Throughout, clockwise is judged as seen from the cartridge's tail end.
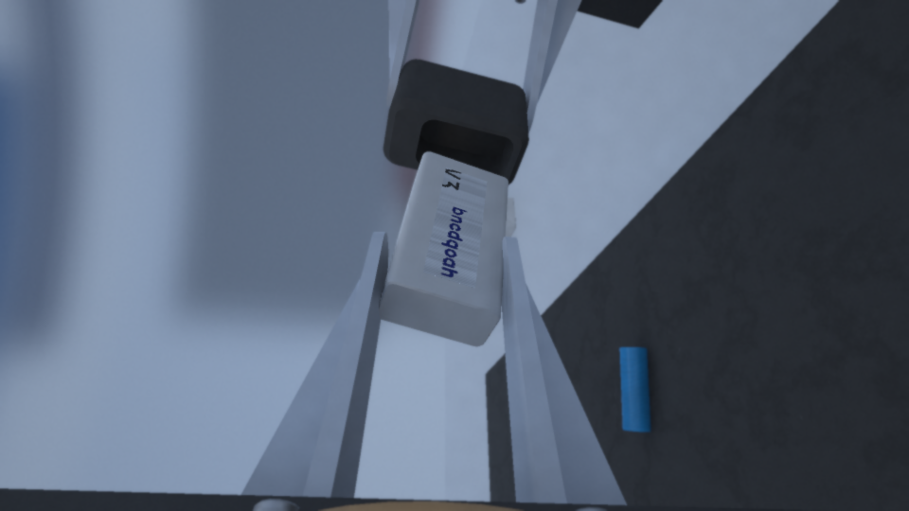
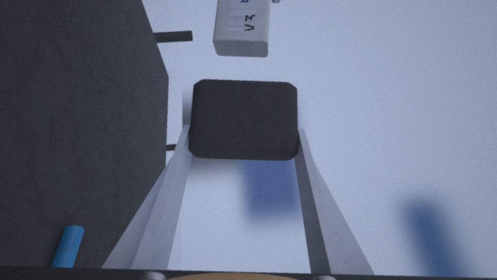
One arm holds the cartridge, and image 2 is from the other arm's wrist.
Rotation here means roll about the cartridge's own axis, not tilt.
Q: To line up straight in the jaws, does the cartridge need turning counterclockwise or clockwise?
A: counterclockwise
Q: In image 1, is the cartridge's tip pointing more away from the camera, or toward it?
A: away
